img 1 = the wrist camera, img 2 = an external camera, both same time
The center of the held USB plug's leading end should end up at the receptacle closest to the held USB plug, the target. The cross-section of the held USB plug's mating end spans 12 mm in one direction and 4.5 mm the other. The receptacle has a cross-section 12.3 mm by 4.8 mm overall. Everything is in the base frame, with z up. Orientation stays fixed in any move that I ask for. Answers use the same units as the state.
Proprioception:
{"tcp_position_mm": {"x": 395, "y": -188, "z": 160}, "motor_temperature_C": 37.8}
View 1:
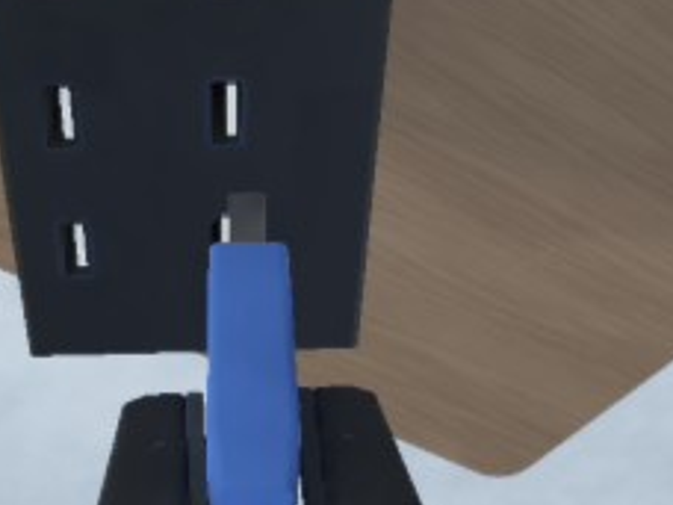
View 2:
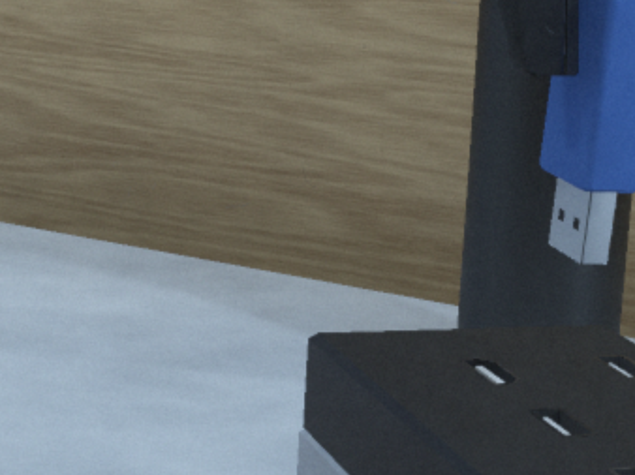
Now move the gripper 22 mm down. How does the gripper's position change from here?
{"x": 0, "y": 0, "z": -22}
